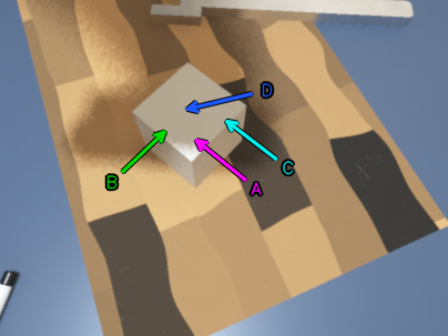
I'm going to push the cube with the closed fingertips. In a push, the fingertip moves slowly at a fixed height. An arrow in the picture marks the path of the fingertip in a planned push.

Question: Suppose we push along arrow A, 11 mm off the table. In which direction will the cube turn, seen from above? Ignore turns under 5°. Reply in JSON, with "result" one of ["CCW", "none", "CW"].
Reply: {"result": "none"}
